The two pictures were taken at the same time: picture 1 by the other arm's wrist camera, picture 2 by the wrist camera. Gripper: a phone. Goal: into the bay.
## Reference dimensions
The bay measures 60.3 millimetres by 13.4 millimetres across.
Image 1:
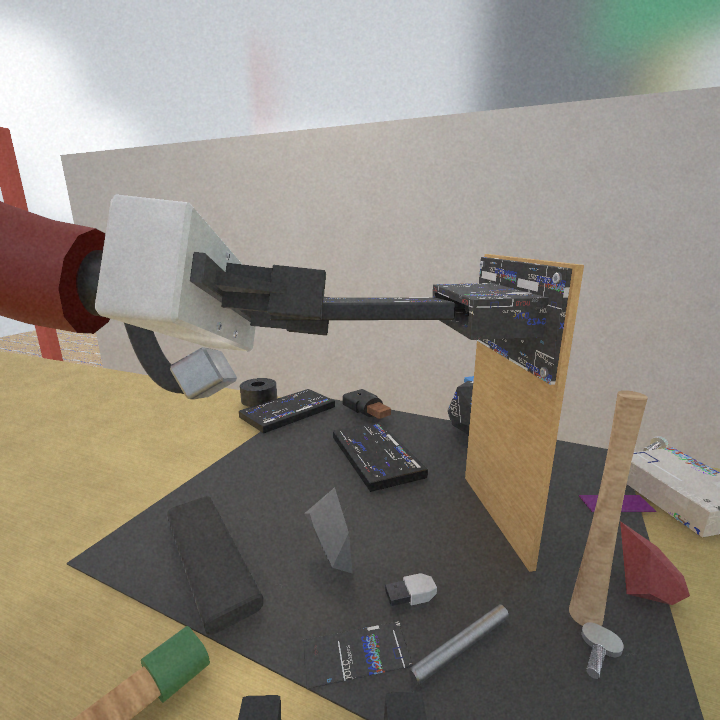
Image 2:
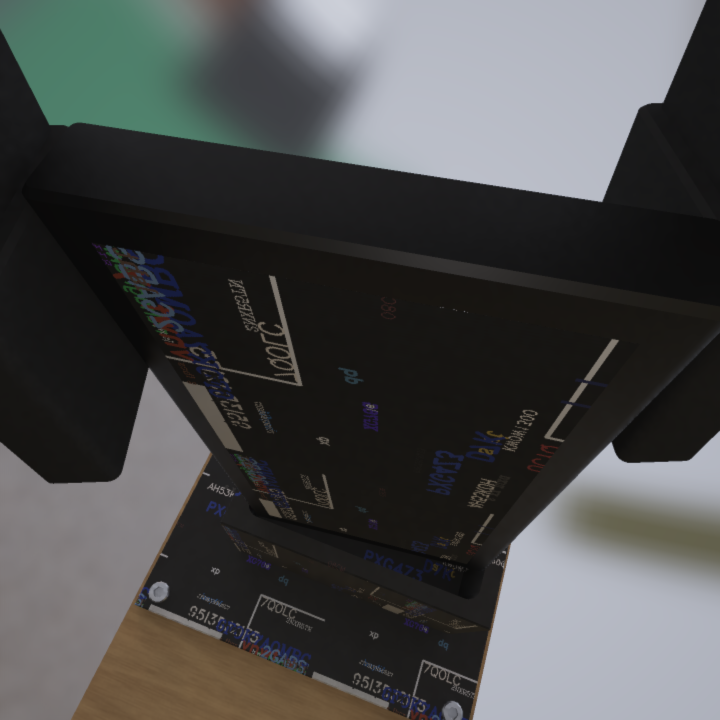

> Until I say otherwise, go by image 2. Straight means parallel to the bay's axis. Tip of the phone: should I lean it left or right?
Left.
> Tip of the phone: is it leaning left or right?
Right.
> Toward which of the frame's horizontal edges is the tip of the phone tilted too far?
Toward the bottom edge
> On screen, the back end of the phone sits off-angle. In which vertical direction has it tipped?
Up
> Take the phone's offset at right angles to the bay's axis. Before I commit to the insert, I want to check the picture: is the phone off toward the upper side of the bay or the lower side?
It's off toward the upper side in the picture.
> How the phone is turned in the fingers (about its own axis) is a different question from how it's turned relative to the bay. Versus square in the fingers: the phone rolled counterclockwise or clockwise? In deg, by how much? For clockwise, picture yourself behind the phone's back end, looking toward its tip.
16° clockwise
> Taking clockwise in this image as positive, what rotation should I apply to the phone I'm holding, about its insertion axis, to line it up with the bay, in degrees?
+6°
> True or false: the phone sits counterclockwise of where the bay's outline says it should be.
True.
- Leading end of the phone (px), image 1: (443, 307)
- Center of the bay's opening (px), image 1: (449, 309)
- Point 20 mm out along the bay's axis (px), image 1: (418, 309)
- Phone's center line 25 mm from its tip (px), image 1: (403, 307)
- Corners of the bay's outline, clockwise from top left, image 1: (434, 291), (469, 306), (467, 330), (433, 310)
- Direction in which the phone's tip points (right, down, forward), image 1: [1.00, -0.01, 0.03]
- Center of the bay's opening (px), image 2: (367, 530)
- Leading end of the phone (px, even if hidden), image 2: (370, 523)
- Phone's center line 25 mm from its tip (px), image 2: (369, 492)
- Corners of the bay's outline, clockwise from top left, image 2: (267, 462), (489, 548), (477, 603), (244, 512)
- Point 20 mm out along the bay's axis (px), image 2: (376, 512)
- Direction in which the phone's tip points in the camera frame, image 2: [0.02, 0.50, 0.86]
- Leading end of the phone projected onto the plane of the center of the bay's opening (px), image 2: (369, 526)
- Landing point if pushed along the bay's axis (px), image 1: (449, 307)
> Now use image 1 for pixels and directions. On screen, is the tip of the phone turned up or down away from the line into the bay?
down
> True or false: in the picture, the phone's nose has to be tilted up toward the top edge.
True
